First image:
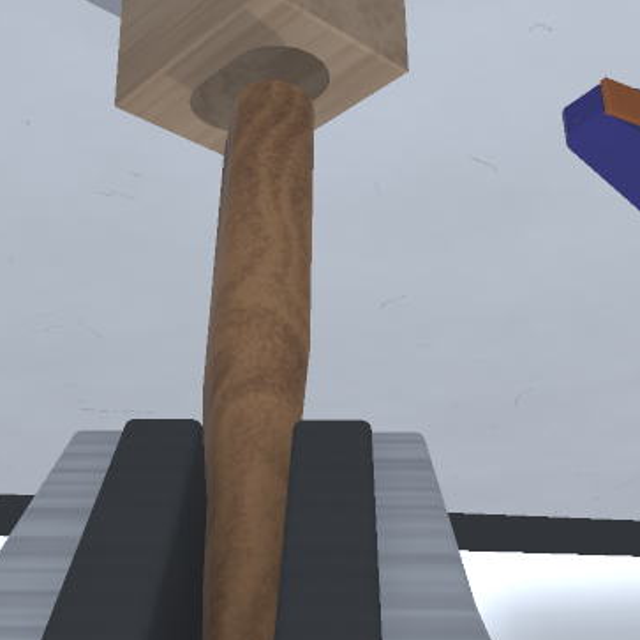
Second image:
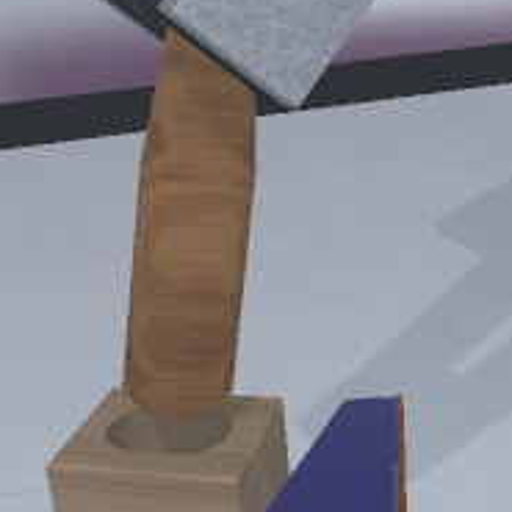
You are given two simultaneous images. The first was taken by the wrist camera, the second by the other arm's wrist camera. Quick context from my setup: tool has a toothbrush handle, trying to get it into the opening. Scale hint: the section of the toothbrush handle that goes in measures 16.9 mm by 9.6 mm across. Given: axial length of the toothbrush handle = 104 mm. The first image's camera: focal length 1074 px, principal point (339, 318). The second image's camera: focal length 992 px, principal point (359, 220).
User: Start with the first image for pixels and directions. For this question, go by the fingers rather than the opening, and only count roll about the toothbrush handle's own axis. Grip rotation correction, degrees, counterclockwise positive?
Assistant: +14°
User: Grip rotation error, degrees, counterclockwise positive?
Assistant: -14°
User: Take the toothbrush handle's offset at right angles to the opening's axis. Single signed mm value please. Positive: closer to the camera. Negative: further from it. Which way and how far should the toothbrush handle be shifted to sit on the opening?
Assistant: -1.2
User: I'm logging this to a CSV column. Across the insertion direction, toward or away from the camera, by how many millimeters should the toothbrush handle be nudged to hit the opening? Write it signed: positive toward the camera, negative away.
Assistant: -1.2
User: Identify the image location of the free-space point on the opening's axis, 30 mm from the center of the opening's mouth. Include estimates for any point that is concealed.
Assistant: (256, 309)
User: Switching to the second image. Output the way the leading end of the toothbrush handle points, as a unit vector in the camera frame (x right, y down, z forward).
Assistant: [-0.13, 0.97, 0.22]
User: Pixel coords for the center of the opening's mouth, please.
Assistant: (168, 429)
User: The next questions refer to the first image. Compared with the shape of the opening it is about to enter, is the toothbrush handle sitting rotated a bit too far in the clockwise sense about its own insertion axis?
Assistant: No
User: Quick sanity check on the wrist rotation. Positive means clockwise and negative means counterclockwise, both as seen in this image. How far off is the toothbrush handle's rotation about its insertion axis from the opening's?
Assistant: -29°
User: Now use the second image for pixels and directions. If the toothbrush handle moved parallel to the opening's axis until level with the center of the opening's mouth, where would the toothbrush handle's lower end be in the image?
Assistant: (179, 430)
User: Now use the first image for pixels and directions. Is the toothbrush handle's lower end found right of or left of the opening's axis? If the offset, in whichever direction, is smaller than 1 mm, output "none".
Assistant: right
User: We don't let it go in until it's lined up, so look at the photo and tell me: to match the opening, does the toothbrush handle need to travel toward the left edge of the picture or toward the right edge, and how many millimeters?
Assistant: Toward the left edge, 1.4 mm
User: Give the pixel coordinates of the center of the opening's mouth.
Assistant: (258, 91)
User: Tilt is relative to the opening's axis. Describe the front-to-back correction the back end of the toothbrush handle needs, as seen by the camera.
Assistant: Leaning away from the camera
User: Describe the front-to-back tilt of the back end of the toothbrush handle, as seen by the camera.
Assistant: Leaning toward the camera
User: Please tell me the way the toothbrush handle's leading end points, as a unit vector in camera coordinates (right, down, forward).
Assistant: [0.00, -0.80, 0.60]
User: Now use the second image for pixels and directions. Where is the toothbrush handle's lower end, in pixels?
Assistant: (176, 410)
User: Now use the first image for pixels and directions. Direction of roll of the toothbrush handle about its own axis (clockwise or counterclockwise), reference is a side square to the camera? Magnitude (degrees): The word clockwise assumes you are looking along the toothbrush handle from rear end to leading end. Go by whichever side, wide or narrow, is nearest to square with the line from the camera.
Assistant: clockwise, 9°
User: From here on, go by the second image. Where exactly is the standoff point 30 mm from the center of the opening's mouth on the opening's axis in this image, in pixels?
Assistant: (142, 252)
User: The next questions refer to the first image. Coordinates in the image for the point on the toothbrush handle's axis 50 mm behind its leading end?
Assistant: (249, 468)
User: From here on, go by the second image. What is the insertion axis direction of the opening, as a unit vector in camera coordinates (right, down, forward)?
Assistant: [0.06, 0.93, 0.35]
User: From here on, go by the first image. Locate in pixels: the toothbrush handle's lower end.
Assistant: (269, 111)
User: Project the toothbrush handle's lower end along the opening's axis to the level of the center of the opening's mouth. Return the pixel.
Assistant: (269, 86)
